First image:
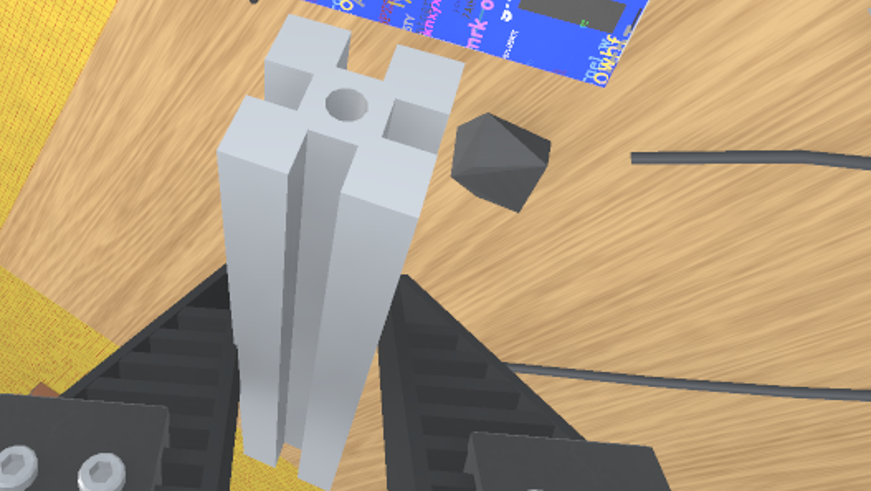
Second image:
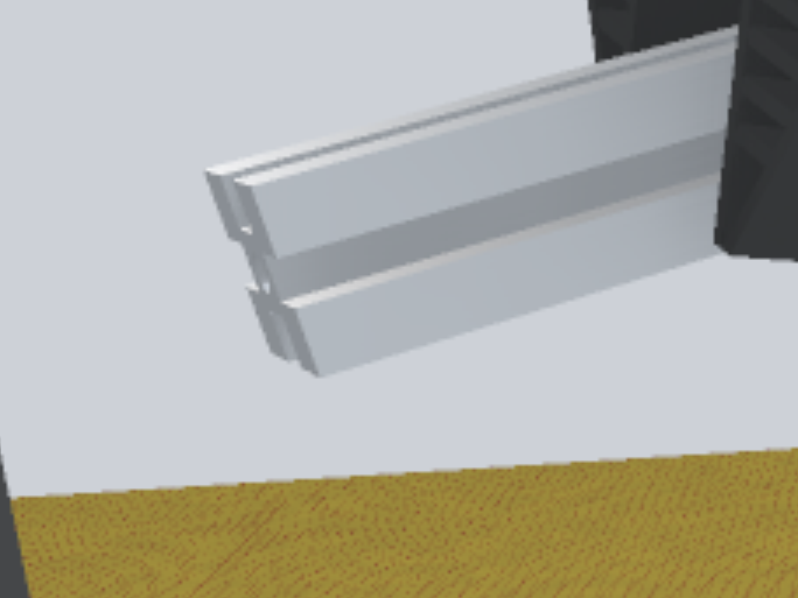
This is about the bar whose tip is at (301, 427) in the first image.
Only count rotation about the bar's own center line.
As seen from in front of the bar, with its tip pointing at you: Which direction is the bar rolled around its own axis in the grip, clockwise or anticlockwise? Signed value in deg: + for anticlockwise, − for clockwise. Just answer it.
17
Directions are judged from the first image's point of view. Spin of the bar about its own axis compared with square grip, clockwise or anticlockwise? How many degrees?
clockwise, 17 deg
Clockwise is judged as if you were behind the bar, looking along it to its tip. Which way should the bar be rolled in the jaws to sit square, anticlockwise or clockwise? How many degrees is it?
anticlockwise, 17 deg
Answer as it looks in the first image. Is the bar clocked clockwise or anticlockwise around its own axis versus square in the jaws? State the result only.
clockwise
